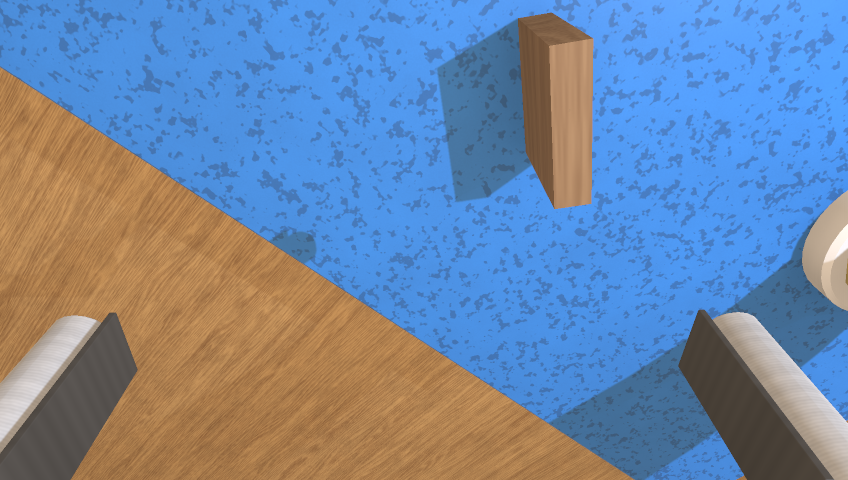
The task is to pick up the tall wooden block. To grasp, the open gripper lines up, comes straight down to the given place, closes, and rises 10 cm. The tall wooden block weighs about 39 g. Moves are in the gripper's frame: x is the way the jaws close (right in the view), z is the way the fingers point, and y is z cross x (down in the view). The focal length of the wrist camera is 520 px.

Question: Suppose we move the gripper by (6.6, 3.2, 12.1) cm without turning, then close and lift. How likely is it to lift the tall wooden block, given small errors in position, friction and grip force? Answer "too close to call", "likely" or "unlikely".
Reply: likely

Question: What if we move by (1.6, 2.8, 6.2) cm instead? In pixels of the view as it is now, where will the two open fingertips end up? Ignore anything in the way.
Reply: (291, 273) and (624, 272)

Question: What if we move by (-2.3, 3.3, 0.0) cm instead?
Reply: (62, 453) and (545, 447)
